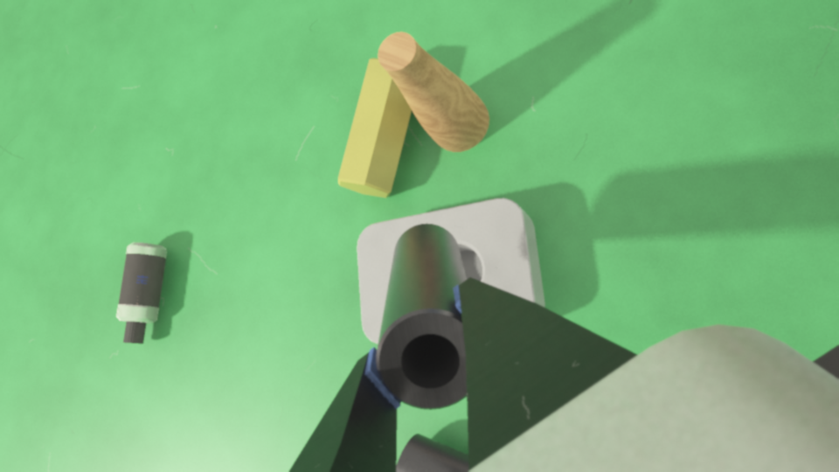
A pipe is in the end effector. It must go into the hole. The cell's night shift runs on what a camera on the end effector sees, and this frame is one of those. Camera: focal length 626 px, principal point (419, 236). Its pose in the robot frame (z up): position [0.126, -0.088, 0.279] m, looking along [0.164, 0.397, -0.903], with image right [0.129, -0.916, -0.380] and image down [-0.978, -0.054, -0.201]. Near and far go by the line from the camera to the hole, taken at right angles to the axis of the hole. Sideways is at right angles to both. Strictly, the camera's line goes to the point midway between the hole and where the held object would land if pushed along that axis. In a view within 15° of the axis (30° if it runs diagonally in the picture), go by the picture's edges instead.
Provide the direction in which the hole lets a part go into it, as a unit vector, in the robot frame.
[0.00, 0.00, -1.00]
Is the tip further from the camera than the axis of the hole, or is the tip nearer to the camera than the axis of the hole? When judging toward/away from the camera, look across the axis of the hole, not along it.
nearer
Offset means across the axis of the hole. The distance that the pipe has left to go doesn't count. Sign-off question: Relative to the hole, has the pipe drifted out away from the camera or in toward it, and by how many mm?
In toward the camera, 0.9 mm
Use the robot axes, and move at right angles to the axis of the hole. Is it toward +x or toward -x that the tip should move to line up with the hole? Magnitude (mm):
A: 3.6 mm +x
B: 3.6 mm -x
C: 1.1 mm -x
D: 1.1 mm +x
C
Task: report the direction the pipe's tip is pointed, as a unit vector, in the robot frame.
[0.38, 0.40, -0.84]
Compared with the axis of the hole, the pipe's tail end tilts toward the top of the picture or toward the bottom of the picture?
down
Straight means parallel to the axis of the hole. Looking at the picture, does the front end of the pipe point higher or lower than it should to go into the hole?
higher
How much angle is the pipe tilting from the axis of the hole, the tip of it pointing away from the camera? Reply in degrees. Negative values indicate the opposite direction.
31
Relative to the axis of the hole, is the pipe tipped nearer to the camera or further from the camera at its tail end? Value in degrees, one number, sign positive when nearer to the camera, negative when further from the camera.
31
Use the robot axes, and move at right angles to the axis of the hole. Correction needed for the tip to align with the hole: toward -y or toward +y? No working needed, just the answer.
+y
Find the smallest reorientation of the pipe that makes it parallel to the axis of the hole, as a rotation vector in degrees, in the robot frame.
[-24, 23, 0]
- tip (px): (426, 255)
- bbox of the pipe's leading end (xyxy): [393, 223, 459, 287]
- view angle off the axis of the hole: 21 degrees
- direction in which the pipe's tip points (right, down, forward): [0.00, -0.22, 0.98]
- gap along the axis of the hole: 35.0 mm
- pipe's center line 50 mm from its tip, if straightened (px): (368, 228)
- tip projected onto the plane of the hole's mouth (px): (456, 269)
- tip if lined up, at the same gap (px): (423, 258)
